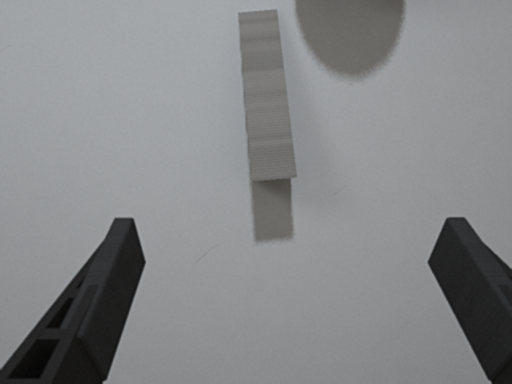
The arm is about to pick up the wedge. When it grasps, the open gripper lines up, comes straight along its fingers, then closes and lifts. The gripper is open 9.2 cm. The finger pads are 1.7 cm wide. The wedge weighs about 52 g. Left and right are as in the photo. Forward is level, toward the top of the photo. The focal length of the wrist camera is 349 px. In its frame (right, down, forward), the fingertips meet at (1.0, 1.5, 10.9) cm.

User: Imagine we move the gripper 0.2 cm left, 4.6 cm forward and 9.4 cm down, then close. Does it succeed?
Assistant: No.

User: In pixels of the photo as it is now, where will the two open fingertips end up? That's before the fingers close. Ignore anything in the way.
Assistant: (190, 133) and (350, 133)

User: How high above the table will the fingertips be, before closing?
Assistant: 3.7 cm
